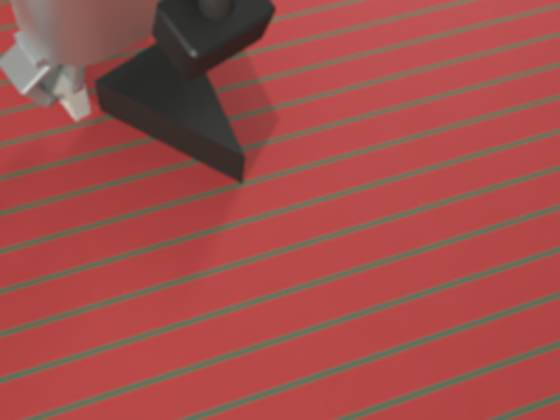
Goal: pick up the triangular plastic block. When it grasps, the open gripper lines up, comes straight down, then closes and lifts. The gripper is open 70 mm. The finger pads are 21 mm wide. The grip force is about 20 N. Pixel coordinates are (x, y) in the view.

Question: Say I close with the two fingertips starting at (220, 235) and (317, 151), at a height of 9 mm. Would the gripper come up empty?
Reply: Yes
